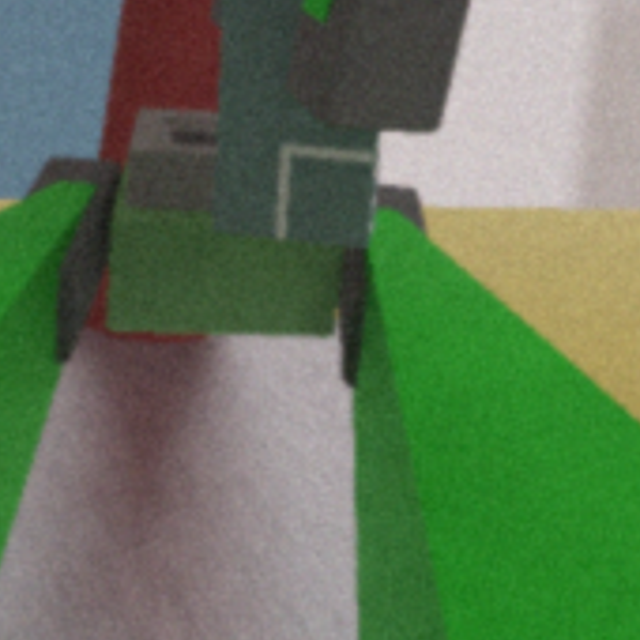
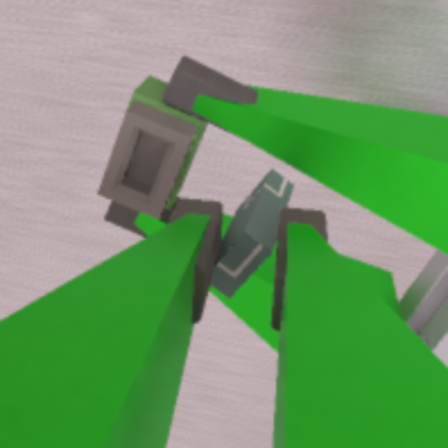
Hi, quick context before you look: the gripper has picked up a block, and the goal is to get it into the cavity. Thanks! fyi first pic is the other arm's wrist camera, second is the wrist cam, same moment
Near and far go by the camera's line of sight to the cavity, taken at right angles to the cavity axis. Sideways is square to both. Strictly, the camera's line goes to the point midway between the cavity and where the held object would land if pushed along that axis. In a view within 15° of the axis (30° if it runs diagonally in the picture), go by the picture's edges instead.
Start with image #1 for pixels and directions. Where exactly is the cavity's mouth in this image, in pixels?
(234, 133)
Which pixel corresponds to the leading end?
(295, 228)
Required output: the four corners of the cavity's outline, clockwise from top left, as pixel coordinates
(171, 120), (294, 127), (299, 146), (169, 139)
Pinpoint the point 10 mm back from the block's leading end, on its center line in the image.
(300, 133)
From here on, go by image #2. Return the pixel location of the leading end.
(265, 197)
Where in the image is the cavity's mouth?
(142, 166)
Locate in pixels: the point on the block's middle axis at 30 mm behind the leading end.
(237, 264)
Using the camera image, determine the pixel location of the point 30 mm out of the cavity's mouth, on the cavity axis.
(100, 228)
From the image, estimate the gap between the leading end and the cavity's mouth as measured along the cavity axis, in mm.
1 mm
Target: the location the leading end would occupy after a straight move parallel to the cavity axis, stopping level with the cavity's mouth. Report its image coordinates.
(265, 196)
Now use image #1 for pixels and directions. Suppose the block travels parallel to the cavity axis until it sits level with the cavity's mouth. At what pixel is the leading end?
(294, 234)
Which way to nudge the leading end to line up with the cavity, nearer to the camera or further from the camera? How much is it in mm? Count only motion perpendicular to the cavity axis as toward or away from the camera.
Further, 31 mm
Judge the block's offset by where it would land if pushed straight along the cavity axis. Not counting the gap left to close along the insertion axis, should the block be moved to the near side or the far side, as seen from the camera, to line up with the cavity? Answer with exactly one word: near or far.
far
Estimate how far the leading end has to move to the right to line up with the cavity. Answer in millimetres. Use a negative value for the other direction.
-8
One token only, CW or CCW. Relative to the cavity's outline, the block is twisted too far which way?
CW
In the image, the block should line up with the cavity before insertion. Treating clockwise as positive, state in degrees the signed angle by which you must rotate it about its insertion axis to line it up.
-14°
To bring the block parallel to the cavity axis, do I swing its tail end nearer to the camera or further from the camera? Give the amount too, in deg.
Nearer, 4°
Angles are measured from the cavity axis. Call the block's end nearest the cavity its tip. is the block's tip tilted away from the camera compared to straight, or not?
no
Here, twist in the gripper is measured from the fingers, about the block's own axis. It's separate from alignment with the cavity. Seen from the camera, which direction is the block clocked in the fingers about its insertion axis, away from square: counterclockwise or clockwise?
clockwise
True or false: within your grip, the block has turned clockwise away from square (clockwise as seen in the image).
True
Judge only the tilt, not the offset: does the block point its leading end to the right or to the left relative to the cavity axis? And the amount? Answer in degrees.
Right, 2°
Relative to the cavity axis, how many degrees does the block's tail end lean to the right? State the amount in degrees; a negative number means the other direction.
-2
